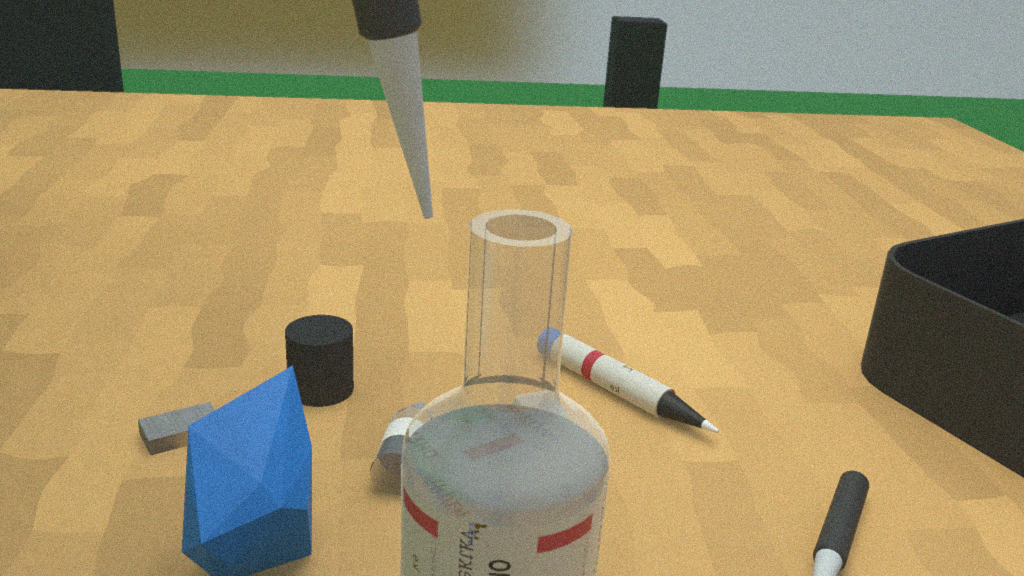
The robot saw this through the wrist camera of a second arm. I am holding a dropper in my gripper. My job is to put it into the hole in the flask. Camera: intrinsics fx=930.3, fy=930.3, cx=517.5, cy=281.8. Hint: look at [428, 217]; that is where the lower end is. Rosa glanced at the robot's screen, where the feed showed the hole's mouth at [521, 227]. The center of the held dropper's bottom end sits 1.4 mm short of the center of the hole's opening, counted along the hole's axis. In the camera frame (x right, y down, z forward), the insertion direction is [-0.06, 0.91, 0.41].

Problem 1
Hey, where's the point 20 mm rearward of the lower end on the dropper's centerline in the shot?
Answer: [407, 113]
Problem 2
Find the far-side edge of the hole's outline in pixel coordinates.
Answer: [520, 214]
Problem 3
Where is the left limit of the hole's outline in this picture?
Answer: [485, 225]
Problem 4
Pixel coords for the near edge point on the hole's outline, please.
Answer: [522, 240]
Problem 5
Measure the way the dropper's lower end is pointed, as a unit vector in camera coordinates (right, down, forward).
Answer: [0.14, 0.89, 0.42]
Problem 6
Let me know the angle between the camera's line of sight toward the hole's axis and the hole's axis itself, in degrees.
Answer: 69
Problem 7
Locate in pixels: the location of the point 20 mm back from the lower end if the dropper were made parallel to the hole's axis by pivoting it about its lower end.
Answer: [430, 112]
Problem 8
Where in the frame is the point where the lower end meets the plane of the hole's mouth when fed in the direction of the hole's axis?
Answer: [428, 224]
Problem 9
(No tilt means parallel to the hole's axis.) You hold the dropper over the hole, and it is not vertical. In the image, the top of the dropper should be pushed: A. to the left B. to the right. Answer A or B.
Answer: B
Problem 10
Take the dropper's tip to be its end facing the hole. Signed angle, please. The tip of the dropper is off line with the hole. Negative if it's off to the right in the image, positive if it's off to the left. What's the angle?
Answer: -12°
